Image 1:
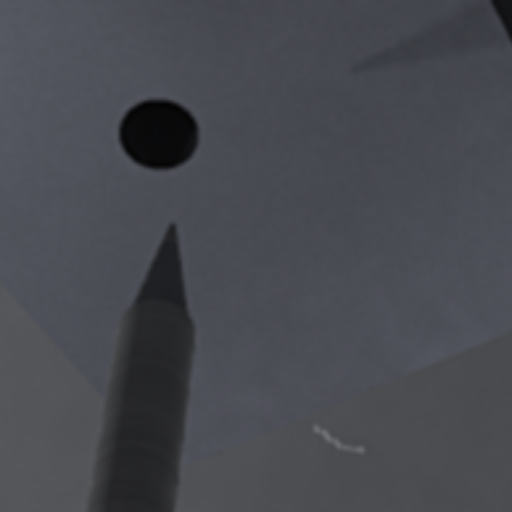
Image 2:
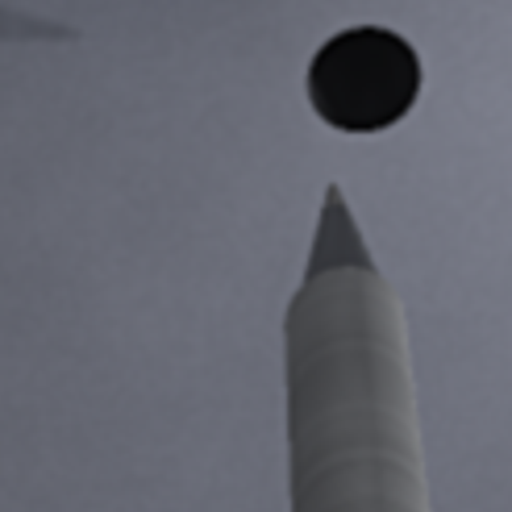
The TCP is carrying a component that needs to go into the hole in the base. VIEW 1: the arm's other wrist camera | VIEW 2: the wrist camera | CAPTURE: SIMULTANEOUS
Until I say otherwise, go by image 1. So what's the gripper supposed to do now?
Tilt the component's rear end 3 degrees away from the viewer, pivoting on its leading end. Shift the component 3 mm to the left and 2 mm away from the viewer. Then slide it straight in.
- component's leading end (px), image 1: (172, 225)
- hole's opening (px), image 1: (159, 135)
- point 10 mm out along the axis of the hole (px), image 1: (151, 189)
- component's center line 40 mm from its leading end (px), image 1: (132, 499)
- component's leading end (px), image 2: (332, 187)
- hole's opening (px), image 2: (364, 79)
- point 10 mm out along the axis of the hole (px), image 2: (373, 132)
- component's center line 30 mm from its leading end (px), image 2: (353, 435)
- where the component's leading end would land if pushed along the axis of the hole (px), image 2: (319, 82)
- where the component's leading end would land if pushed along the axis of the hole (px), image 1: (184, 119)
